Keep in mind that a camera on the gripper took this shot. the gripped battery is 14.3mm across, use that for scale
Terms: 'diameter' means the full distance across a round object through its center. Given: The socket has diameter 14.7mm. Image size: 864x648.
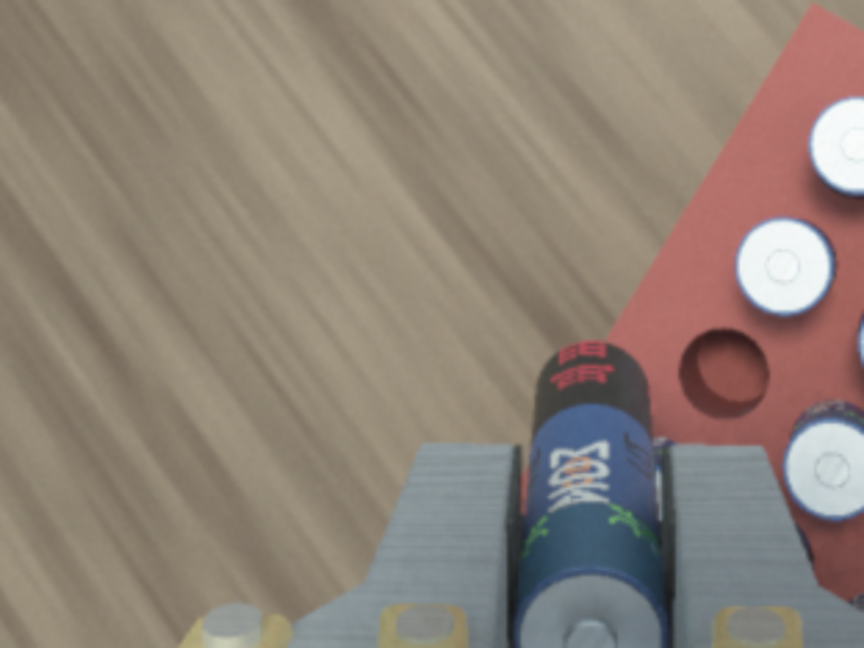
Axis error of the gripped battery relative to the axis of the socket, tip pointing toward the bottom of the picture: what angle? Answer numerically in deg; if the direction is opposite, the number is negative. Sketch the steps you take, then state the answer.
Tip at x=592, y=392
50 mm back along its center line: x=590, y=638
If it were straight, that would be at x=490, y=449
The difference has a component of 194.0 px toward the bottom of the picture
At about 11.29 px/mm, that's 194.0 / 11.29 = 17.2 mm
Its back end leans asin(17.2 / 50) = 20° that way, so its tip points toward the top of the picture
=> -20
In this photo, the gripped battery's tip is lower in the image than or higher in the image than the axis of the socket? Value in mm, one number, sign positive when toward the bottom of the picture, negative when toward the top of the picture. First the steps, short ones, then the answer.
Tip at x=592, y=392, socket at x=723, y=373
Gap along the axis ≈ 56.1 mm
Pushed straight in, it lands at x=656, y=356
Its miss has a component of 15.8 px toward the top of the picture
Scale that way ≈ 6.25 px/mm
Offset = 15.8 / 6.25 = 2.5 mm
=> -2.5
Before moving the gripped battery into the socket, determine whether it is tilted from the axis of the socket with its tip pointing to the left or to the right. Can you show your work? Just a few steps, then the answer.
Tip at x=592, y=392
50 mm back along its center line: x=590, y=638
If it were straight, that would be at x=490, y=449
The difference has a component of 91.6 px to the right
At about 10.66 px/mm, that's 91.6 / 10.66 = 8.6 mm
Its back end leans asin(8.6 / 50) = 10° that way, so its tip points to the left
=> Left
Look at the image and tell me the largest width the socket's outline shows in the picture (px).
93 px
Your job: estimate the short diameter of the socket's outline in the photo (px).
89 px
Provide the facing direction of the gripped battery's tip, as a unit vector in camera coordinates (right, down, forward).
[0.01, -0.22, 0.97]
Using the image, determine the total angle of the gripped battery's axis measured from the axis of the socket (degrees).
23 degrees
